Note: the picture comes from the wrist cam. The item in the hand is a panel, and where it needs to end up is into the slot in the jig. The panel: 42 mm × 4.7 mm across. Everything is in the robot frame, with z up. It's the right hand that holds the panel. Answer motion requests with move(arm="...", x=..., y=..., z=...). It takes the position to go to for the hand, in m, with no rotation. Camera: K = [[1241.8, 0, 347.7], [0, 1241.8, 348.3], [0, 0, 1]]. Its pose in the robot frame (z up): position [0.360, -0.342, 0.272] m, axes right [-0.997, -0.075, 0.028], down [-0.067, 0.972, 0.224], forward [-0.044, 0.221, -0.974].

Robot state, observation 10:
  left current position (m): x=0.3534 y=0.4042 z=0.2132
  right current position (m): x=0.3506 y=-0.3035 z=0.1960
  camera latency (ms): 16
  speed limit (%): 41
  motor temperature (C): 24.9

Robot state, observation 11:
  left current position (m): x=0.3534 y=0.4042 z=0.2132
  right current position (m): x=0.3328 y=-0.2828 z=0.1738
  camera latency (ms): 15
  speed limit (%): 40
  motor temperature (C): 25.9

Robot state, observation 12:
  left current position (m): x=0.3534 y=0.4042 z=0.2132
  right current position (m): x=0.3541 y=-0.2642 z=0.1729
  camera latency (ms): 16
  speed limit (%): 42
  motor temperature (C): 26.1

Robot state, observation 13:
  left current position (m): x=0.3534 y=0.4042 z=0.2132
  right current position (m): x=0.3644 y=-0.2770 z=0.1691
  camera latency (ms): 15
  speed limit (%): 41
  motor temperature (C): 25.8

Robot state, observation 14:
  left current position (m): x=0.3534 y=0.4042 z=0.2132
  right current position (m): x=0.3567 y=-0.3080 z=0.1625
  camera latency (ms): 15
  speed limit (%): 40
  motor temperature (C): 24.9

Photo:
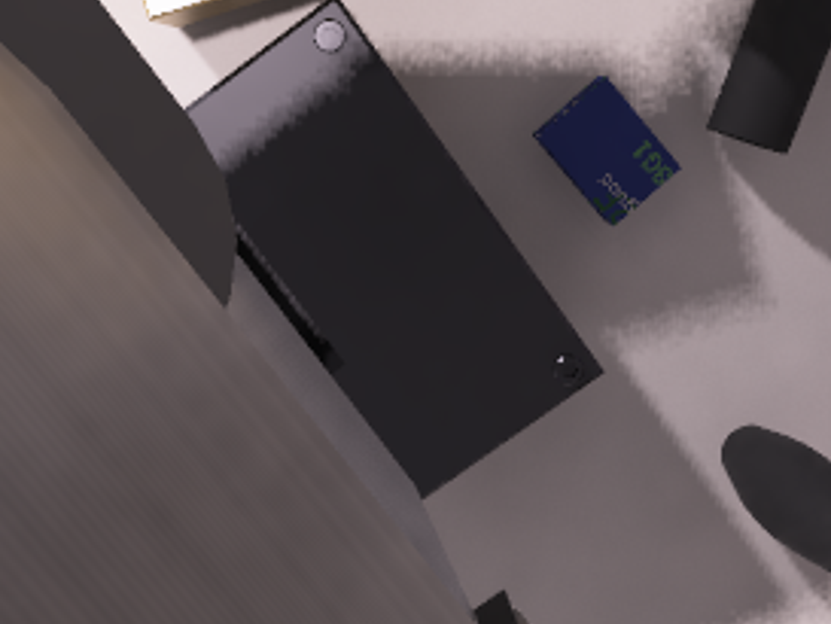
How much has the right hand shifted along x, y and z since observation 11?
x=0.0239 y=-0.0252 z=-0.0113

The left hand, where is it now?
x=0.3534 y=0.4042 z=0.2132

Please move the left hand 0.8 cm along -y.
move(arm="left", x=0.3534, y=0.3962, z=0.2132)

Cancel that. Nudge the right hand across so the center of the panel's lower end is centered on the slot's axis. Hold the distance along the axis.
move(arm="right", x=0.3656, y=-0.3103, z=0.1625)

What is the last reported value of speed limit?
40%
